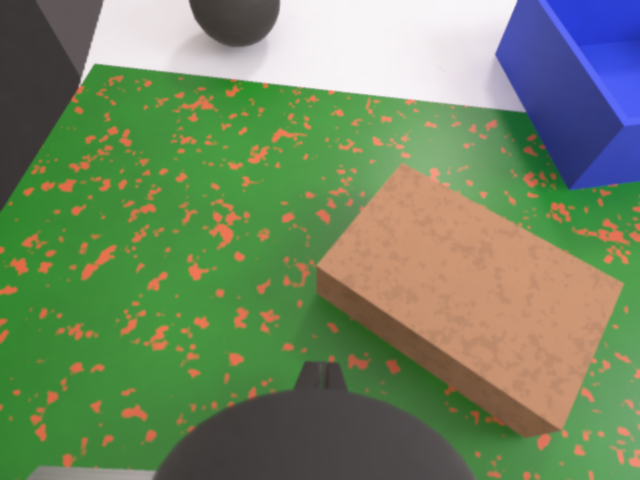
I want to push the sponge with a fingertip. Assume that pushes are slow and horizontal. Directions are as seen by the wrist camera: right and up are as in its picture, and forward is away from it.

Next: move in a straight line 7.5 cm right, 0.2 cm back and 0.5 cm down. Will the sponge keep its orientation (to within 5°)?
No

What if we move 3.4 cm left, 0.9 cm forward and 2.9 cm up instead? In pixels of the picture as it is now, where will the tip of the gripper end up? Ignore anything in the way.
[237, 292]
